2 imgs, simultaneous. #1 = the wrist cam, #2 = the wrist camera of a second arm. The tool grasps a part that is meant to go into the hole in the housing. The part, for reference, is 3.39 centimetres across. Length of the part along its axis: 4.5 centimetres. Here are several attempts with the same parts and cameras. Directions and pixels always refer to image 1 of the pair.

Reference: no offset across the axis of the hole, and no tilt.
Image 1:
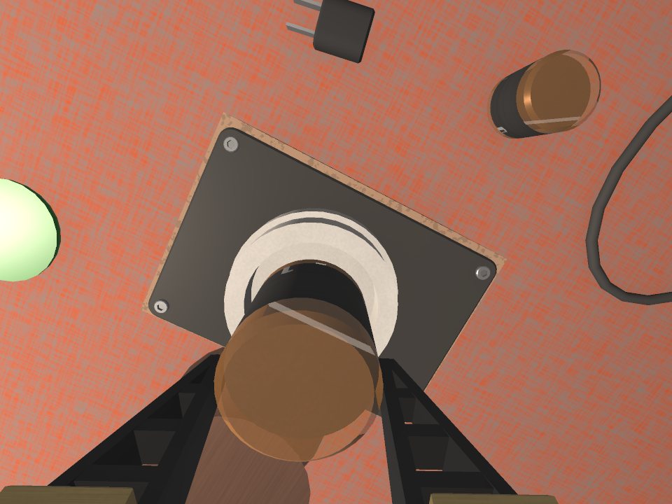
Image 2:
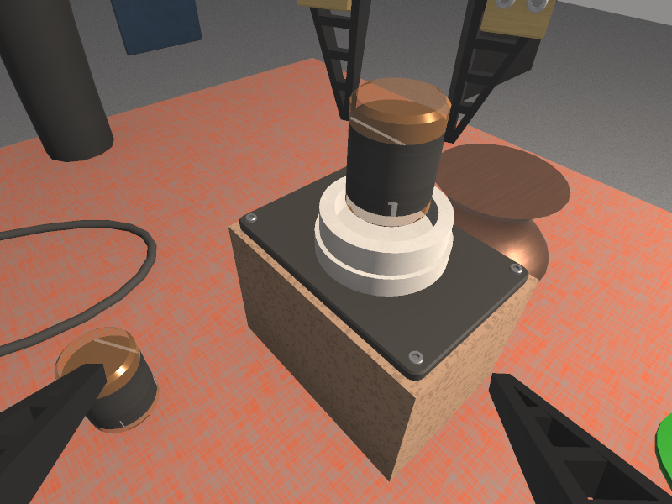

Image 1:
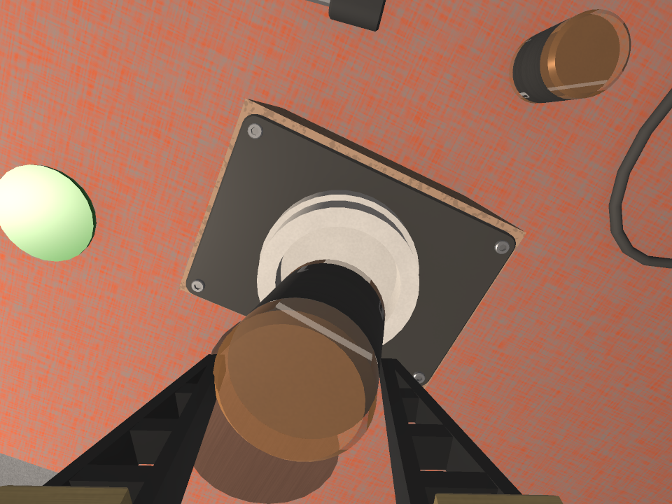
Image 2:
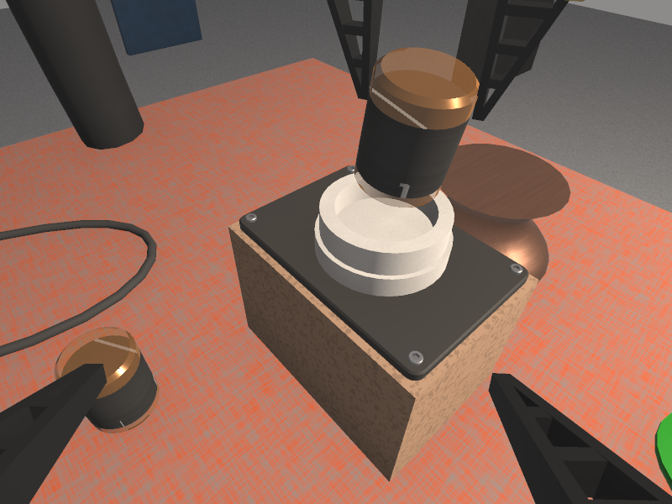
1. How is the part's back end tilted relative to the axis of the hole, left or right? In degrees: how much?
left, 8°
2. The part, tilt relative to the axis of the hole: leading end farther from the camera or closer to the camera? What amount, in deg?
farther, 5°
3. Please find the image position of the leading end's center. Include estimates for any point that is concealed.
(330, 310)
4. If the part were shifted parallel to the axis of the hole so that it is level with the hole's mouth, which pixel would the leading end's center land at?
(331, 294)
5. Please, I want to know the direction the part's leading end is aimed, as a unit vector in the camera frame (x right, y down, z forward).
[0.17, -0.22, 0.96]
